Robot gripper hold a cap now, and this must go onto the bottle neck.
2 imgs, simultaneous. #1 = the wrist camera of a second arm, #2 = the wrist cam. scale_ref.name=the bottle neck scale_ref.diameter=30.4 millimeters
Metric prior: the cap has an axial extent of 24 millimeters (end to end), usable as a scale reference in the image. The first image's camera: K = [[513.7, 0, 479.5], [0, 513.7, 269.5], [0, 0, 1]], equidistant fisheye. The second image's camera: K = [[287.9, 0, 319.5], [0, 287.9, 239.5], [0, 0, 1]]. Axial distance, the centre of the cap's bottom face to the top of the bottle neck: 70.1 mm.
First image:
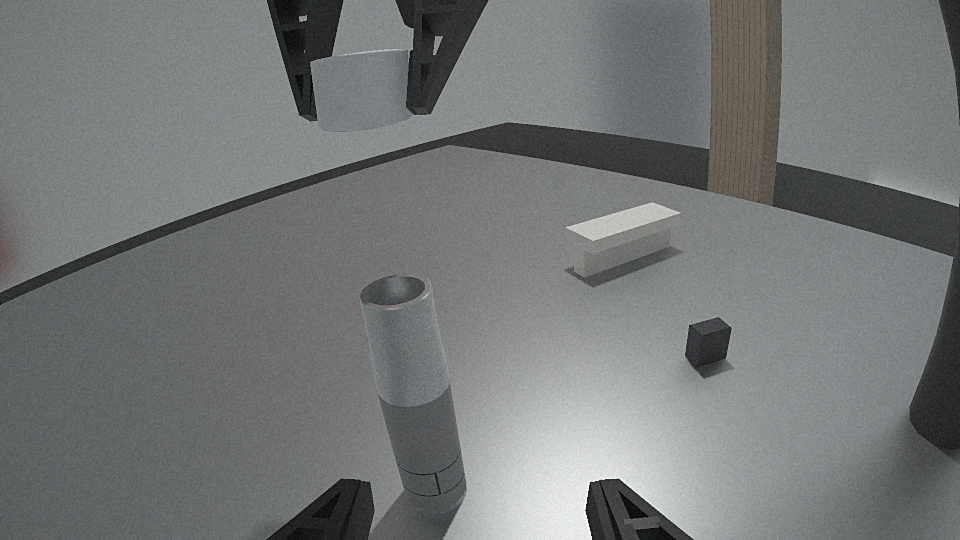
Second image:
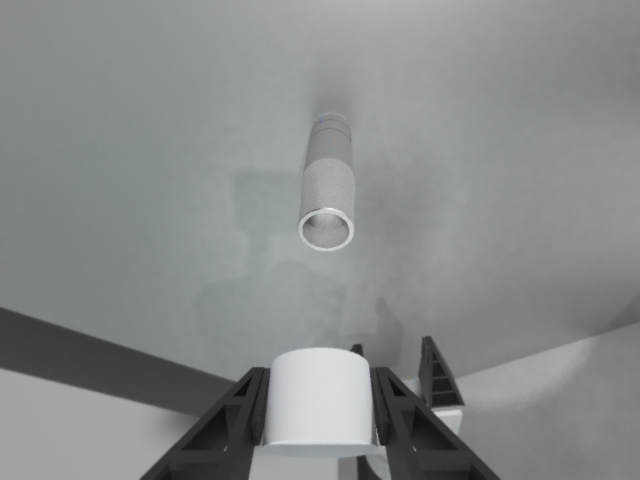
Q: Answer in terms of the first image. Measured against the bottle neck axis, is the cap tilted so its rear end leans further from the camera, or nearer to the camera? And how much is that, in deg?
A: 3.5° nearer

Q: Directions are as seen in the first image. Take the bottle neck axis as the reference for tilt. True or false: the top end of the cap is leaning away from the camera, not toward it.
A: False

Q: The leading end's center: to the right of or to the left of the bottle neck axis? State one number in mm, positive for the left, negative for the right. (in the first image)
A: 0.5
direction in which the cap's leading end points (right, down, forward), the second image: [0.00, -0.72, 0.69]
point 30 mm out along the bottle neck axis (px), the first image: x=383, y=221
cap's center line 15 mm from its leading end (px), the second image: x=320, y=416
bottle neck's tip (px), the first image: x=395, y=290
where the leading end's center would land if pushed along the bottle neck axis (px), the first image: x=394, y=292
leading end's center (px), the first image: x=365, y=120
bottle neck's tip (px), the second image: x=325, y=231
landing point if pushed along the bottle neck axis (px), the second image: x=326, y=234
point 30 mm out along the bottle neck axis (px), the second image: x=323, y=275
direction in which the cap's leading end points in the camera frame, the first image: [0.05, 0.87, 0.48]
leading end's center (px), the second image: x=320, y=367

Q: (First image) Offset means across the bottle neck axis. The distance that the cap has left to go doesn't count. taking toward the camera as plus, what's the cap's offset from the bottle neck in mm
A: +2.2 mm

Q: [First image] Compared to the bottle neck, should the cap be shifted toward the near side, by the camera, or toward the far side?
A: Toward the far side, 2.2 mm.
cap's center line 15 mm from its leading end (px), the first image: x=361, y=79

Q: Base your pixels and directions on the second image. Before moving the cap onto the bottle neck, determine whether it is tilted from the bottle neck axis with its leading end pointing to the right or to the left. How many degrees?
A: 2.9° left

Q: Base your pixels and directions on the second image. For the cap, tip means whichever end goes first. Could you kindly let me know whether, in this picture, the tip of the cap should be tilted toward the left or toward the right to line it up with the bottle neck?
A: The tip should be tilted toward the right.
